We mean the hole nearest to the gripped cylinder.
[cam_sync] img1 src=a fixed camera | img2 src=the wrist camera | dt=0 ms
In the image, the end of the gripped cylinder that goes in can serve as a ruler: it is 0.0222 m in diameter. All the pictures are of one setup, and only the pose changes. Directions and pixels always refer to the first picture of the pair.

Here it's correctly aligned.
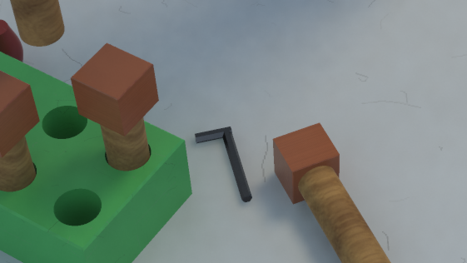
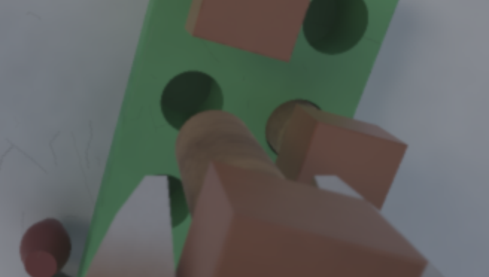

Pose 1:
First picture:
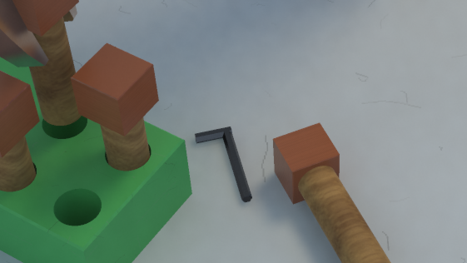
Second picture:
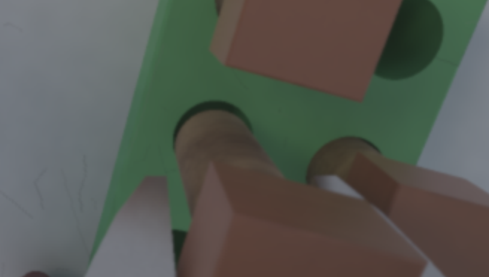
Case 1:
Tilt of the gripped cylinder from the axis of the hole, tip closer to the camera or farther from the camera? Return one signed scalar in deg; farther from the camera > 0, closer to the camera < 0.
0
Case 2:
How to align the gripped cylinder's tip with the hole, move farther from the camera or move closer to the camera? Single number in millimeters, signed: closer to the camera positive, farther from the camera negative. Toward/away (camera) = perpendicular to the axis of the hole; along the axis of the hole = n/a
0.8
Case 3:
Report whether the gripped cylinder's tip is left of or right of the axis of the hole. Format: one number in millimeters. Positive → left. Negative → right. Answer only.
-0.4
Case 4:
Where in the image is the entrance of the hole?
(64, 122)
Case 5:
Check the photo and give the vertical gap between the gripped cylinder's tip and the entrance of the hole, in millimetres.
6.4

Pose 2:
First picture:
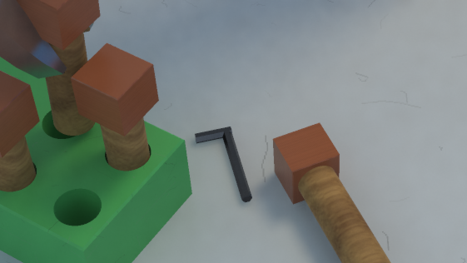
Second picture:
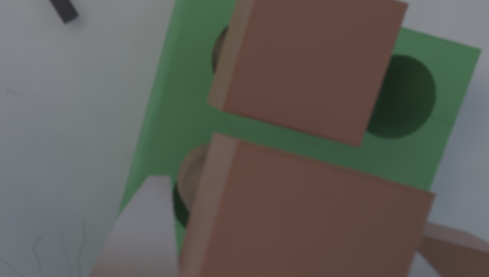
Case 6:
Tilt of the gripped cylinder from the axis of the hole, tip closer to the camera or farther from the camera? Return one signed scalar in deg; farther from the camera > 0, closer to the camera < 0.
2
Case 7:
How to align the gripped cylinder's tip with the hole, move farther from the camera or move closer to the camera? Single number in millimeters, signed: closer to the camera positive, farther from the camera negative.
-3.8
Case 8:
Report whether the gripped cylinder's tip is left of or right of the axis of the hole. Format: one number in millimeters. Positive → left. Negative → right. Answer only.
-5.2
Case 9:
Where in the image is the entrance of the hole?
(64, 122)
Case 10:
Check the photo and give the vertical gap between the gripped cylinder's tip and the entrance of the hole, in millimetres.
2.2
